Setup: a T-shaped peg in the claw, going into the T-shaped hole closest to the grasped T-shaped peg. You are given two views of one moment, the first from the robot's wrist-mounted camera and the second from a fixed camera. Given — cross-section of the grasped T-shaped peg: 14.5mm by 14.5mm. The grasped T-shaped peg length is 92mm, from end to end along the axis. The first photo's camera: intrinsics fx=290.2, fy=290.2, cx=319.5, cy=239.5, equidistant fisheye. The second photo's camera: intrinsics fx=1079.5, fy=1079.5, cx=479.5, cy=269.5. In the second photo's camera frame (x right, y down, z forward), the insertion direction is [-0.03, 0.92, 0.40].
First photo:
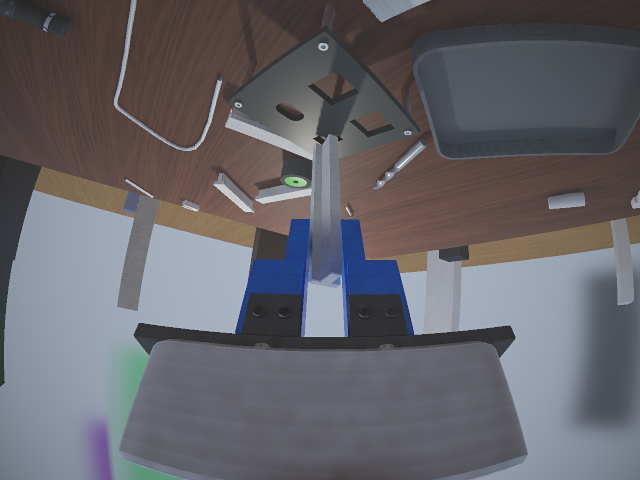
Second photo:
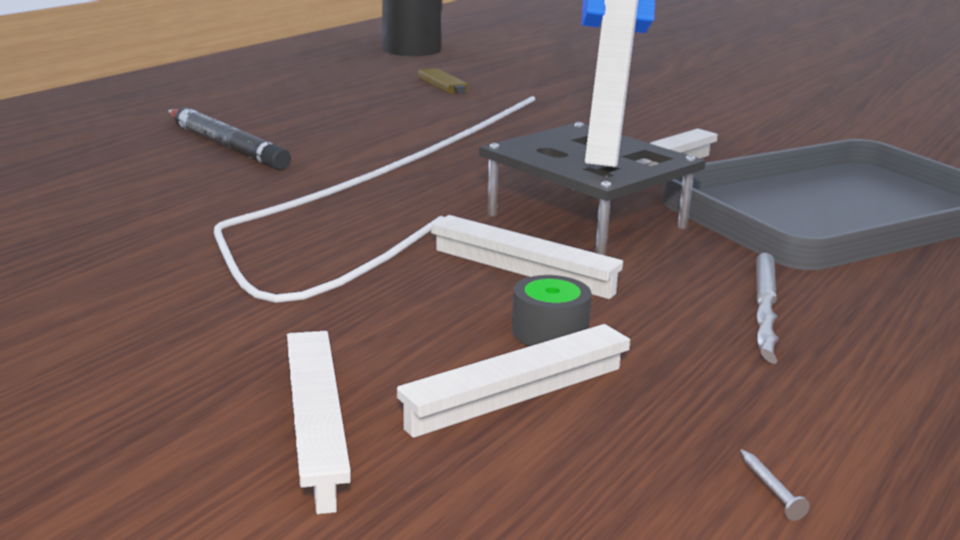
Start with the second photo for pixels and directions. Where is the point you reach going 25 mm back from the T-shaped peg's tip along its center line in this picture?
(610, 112)
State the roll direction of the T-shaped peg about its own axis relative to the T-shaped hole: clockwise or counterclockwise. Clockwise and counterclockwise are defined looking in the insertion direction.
Counterclockwise
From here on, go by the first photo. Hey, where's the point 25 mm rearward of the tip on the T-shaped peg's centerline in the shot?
(328, 170)
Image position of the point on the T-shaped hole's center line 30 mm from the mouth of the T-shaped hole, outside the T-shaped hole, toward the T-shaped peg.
(325, 182)
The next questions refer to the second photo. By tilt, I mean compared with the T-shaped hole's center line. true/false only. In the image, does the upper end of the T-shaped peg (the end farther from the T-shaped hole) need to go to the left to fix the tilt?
true
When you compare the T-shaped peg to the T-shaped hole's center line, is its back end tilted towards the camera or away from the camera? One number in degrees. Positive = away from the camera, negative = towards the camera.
18
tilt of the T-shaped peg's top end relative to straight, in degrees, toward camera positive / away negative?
-18°
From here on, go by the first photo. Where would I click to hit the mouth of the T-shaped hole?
(330, 140)
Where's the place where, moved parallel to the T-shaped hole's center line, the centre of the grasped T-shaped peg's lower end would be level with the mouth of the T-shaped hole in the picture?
(328, 140)
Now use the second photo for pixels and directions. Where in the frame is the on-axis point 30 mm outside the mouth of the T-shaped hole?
(610, 109)
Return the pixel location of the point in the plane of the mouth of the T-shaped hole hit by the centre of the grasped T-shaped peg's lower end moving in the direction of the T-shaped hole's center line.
(603, 169)
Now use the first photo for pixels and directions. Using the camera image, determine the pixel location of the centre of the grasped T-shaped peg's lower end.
(328, 143)
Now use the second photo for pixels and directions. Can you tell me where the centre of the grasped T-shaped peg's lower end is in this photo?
(603, 165)
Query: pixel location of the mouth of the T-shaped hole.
(605, 170)
